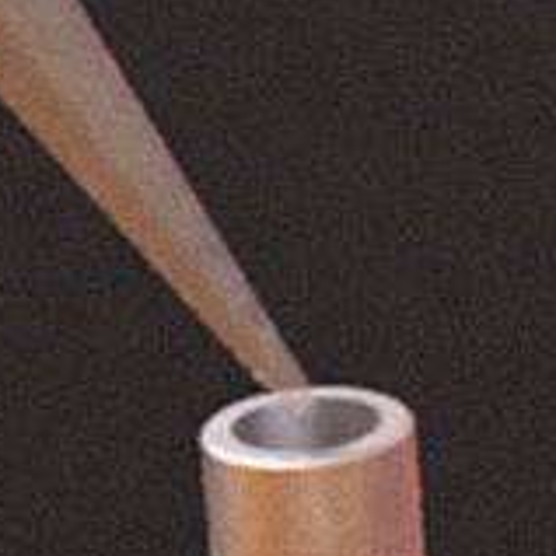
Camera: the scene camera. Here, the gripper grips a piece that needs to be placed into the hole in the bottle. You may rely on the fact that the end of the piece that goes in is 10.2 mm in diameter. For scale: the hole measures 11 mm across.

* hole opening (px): [306, 423]
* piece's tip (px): [309, 414]
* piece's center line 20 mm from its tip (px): [139, 187]
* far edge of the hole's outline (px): [304, 397]
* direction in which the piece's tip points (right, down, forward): [0.57, 0.78, 0.26]
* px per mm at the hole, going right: 14.0
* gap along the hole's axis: 1.7 mm
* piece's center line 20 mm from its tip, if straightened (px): [285, 142]
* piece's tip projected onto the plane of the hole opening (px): [311, 436]
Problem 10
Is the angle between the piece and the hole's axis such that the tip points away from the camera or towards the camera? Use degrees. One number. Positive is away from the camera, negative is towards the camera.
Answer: -7
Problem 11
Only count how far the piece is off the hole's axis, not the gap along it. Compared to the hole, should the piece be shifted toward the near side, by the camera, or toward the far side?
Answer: Toward the far side, 2.6 mm.
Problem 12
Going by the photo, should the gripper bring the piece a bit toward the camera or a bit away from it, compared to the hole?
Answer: A bit away from the camera, 2.6 mm.
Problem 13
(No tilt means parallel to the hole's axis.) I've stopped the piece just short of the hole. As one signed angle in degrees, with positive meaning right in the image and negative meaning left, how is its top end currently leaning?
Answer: -31°
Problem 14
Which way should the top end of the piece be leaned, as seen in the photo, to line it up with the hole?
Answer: Right
